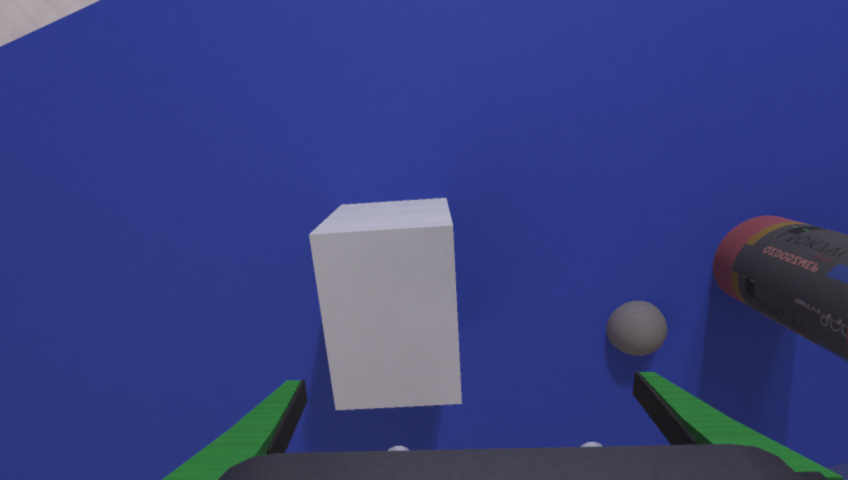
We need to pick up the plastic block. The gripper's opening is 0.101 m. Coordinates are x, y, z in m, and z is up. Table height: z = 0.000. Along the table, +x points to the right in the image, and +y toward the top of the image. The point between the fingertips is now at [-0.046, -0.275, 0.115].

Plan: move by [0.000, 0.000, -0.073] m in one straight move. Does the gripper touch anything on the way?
Yes
